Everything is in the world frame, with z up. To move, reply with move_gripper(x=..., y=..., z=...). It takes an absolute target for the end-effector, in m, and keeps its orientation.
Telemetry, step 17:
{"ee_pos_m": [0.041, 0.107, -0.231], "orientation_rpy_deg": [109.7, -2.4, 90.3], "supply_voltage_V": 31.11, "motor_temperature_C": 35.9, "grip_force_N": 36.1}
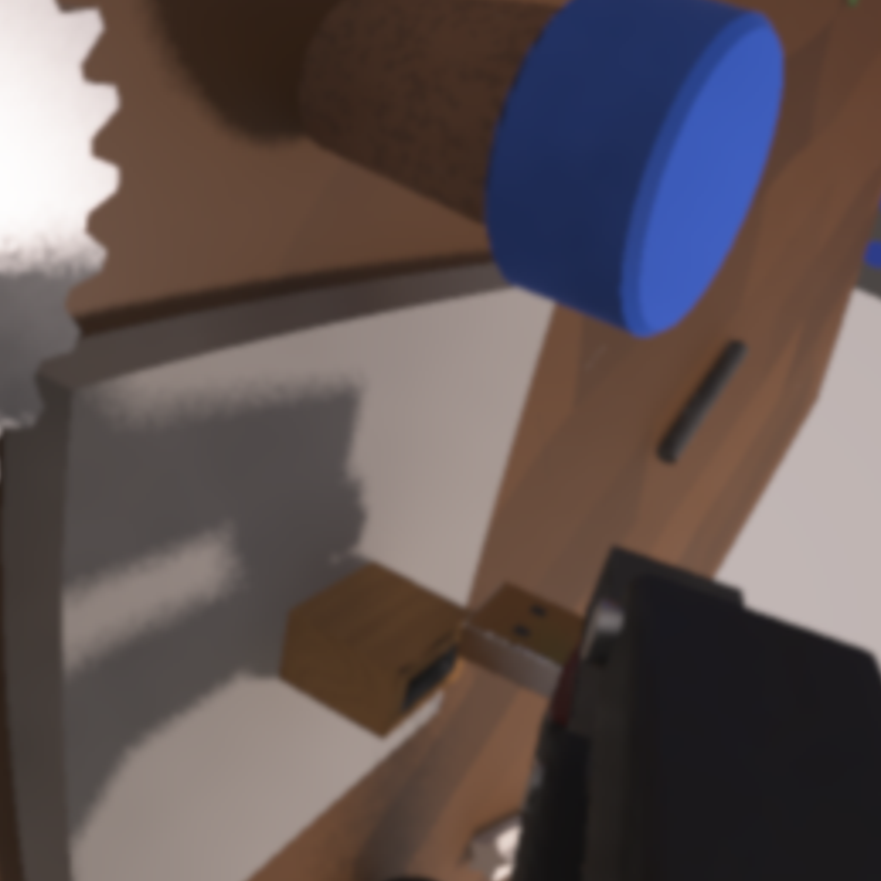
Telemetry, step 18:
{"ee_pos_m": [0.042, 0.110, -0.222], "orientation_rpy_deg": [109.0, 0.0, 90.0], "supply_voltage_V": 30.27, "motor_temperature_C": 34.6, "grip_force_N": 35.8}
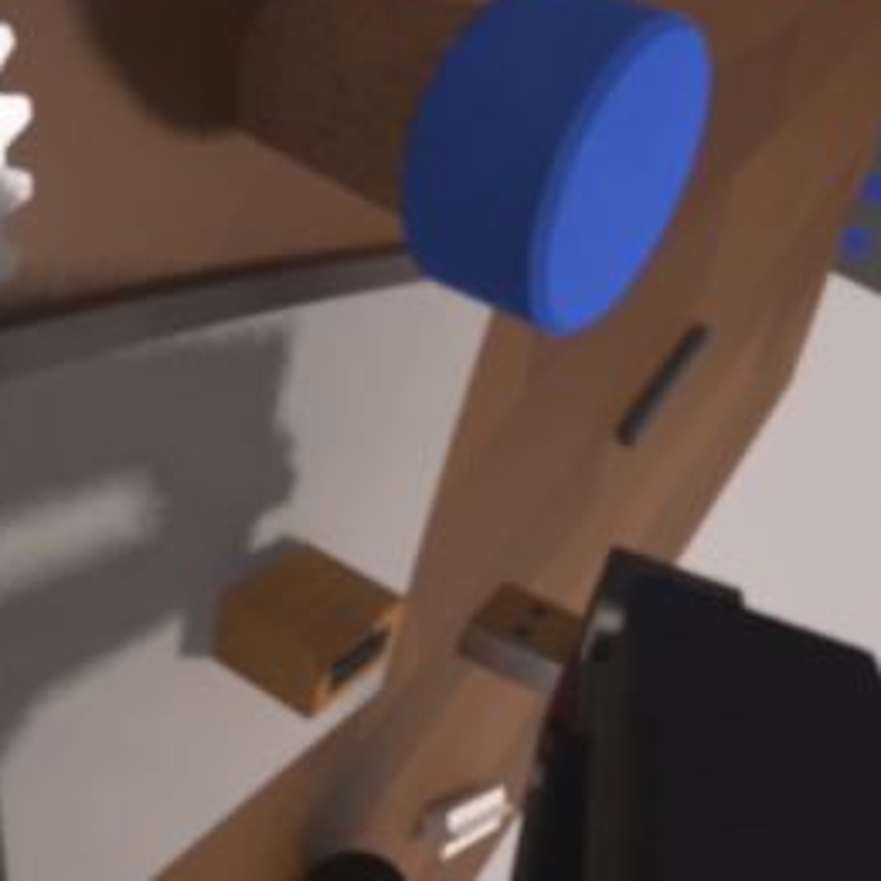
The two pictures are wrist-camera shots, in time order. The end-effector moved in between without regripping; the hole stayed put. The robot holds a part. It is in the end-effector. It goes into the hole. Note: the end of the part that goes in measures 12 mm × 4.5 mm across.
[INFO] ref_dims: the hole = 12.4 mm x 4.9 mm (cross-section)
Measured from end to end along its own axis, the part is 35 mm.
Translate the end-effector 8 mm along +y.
move_gripper(x=0.042, y=0.118, z=-0.222)
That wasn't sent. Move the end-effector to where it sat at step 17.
move_gripper(x=0.041, y=0.107, z=-0.231)
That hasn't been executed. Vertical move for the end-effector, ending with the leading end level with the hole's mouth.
move_gripper(x=0.042, y=0.110, z=-0.232)
